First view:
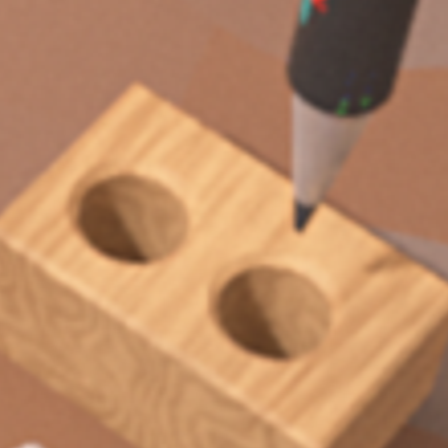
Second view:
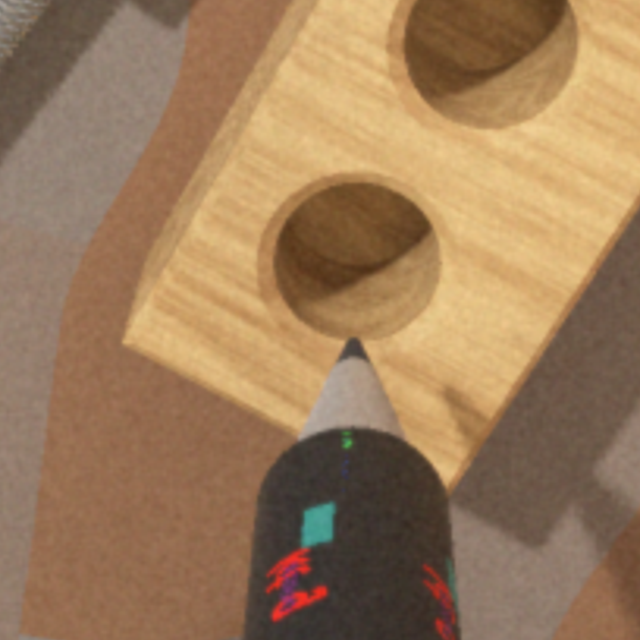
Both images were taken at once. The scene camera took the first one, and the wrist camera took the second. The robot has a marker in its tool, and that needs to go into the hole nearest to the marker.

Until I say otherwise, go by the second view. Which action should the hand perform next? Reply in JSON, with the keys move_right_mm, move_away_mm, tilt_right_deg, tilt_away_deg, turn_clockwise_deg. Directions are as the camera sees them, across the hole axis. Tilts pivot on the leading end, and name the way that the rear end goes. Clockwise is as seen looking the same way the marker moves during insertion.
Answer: {"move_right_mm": 0.3, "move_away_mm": -0.6, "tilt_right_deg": 0, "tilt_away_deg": 0, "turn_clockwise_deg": 0}
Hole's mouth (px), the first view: (275, 305)
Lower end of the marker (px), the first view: (299, 230)
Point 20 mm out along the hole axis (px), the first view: (294, 234)
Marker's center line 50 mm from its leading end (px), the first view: (351, 31)
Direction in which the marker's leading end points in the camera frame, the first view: [-0.05, 0.62, 0.78]
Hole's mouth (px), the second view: (357, 268)
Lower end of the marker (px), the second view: (353, 344)
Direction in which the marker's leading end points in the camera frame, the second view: [0.03, -0.37, 0.93]
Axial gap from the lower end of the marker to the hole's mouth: 0.0219 m
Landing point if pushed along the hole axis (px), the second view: (354, 273)
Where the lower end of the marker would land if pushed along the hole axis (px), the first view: (279, 307)
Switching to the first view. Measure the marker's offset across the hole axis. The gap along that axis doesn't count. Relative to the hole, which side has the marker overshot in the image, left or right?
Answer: Right
